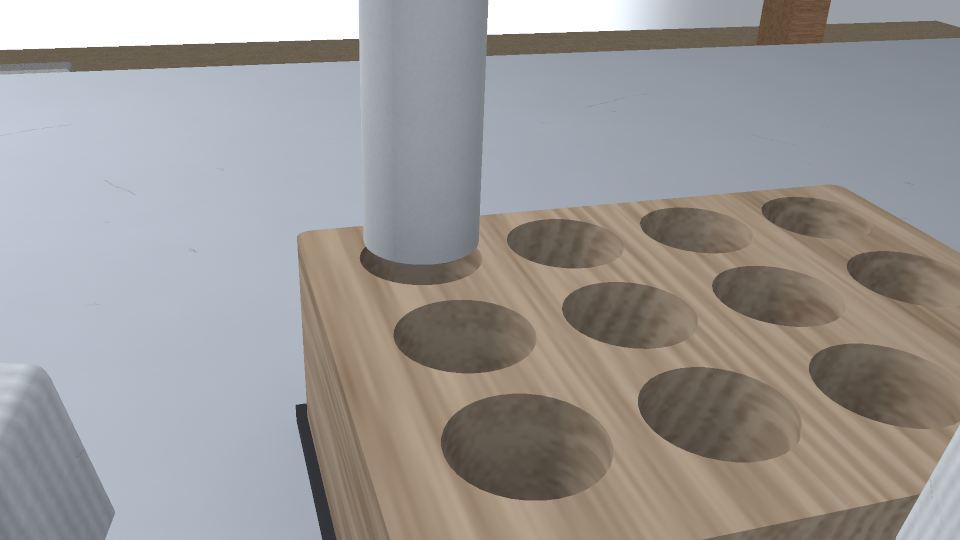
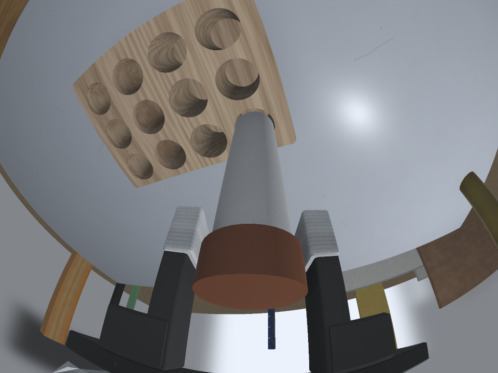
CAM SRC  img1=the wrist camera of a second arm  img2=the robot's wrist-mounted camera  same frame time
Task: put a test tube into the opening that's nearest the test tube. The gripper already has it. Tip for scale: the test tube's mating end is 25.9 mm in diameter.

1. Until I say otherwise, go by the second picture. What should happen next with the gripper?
It's lined up and straight, so push it straight in.
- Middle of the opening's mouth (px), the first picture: (421, 256)
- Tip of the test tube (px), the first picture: (421, 243)
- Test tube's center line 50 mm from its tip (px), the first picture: (423, 18)
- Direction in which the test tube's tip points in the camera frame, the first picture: [-0.04, 0.89, 0.45]
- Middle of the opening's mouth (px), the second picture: (254, 127)
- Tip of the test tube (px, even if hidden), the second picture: (254, 129)
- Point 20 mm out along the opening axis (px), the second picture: (254, 140)
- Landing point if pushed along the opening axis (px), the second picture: (254, 126)
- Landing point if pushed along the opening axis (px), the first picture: (421, 257)
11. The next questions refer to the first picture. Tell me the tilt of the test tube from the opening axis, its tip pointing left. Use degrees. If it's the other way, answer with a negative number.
0
